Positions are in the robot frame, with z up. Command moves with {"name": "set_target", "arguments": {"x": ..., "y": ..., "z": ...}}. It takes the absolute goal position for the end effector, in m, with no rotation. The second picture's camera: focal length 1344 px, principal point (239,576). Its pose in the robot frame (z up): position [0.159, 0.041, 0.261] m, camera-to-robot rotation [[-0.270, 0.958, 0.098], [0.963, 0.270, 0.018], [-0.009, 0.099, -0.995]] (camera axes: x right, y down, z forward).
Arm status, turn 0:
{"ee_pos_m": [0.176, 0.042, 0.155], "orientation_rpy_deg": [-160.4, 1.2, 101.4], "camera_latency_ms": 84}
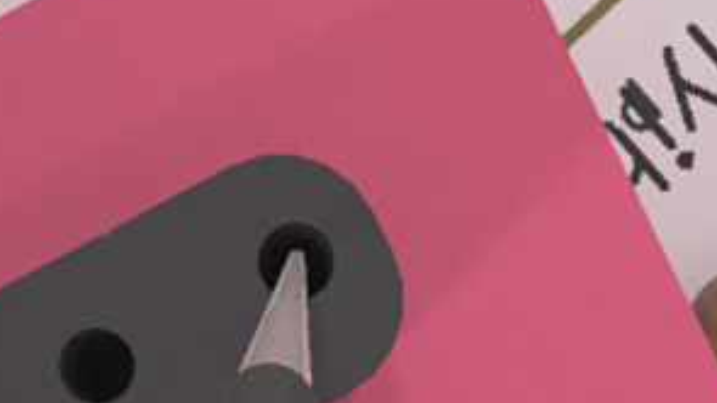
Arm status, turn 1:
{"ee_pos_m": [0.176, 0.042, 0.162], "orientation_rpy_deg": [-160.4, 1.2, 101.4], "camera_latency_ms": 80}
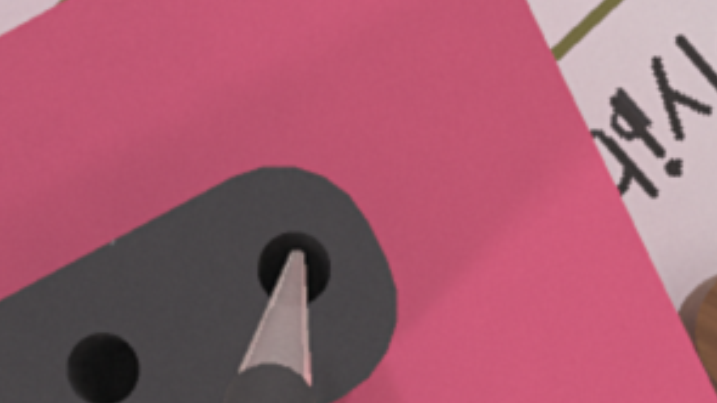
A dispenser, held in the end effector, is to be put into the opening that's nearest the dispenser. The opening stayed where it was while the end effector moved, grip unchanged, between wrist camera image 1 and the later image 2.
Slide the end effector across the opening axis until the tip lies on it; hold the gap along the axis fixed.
{"name": "set_target", "arguments": {"x": 0.176, "y": 0.042, "z": 0.162}}
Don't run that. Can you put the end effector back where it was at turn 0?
{"name": "set_target", "arguments": {"x": 0.176, "y": 0.042, "z": 0.155}}
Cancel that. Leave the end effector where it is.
{"name": "set_target", "arguments": {"x": 0.176, "y": 0.042, "z": 0.162}}
